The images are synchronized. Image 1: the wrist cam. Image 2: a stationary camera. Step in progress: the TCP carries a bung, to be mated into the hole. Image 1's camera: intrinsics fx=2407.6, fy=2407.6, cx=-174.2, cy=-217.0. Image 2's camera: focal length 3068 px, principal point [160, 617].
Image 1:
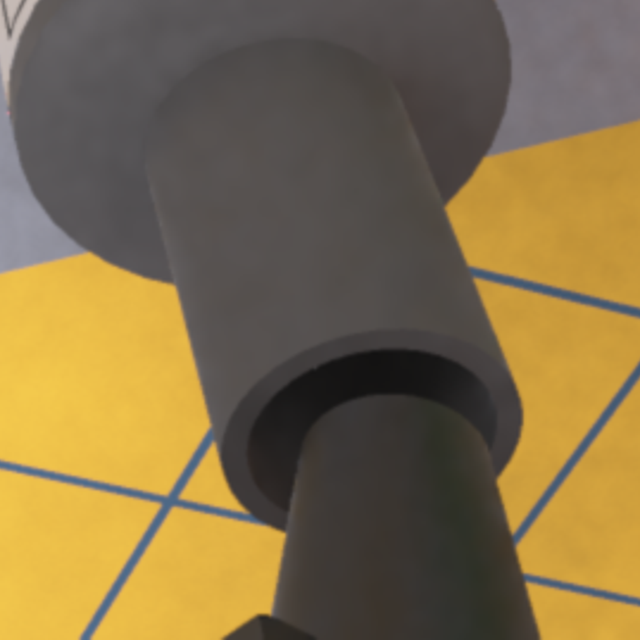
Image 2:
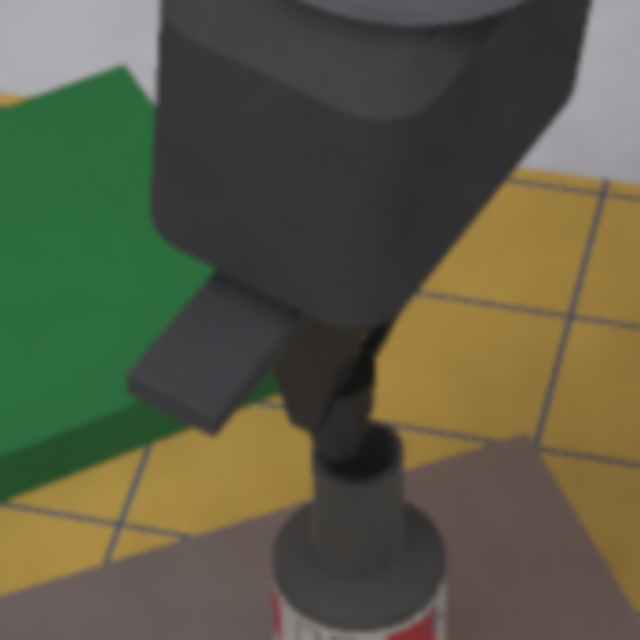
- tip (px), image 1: [394, 462]
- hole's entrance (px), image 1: [371, 439]
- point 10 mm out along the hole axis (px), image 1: [415, 574]
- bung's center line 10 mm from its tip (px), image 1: [401, 601]
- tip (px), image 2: [337, 436]
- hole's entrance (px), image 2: [357, 451]
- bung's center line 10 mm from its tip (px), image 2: [337, 409]
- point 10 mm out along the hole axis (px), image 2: [357, 415]
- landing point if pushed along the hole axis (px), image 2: [338, 454]
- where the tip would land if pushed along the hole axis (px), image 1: [371, 393]

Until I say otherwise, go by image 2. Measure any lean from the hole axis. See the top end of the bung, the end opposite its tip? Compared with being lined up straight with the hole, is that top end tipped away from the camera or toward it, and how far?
Toward the camera, 13 degrees.

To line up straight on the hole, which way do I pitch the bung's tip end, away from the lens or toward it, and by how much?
Toward the lens, 13°

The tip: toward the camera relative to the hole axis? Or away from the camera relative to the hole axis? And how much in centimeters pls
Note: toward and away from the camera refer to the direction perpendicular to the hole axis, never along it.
toward, 0.09 cm

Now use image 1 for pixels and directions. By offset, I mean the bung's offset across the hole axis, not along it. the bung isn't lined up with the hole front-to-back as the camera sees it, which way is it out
forward, toward the camera

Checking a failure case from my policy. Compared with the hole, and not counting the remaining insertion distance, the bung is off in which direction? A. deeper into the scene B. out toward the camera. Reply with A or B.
B

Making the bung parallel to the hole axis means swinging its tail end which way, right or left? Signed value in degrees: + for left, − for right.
-12

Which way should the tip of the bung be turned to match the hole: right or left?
Left
